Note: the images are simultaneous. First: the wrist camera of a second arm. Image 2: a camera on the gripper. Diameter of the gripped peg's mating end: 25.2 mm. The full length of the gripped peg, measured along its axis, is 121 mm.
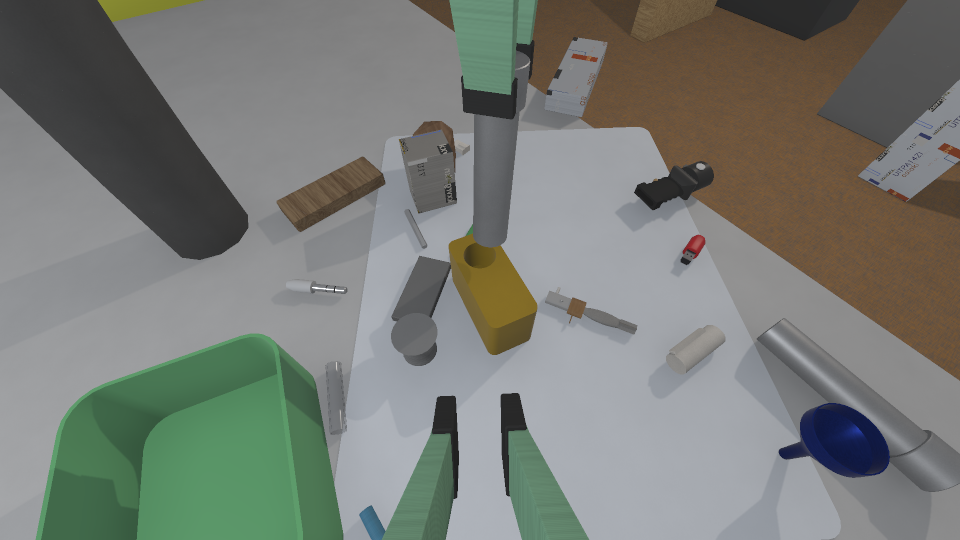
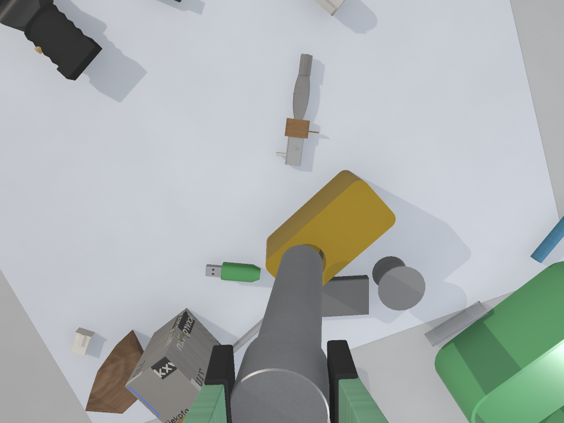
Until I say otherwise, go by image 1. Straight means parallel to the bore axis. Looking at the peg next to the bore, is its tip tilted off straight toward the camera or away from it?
Its tip is tilted off toward the camera.
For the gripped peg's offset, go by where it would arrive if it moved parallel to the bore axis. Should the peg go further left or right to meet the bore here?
left
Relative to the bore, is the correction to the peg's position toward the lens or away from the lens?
Toward the lens
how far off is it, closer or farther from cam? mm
farther, 2.6 mm
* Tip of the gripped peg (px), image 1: (490, 235)
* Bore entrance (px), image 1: (479, 255)
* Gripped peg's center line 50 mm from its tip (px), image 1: (493, 178)
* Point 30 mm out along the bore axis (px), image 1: (479, 229)
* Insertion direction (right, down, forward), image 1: [0.01, 0.57, 0.82]
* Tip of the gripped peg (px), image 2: (301, 264)
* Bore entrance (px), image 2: (306, 262)
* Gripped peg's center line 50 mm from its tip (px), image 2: (295, 304)
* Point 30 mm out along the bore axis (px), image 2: (311, 281)
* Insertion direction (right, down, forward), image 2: [-0.02, -0.23, 0.97]
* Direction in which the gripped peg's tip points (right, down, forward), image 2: [0.11, -0.24, 0.96]
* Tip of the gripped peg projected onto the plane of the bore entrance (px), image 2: (299, 253)
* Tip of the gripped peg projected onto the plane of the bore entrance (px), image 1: (489, 252)
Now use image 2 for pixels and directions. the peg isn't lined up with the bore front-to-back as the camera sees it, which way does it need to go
back, away from the camera
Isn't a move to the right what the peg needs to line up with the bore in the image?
Yes
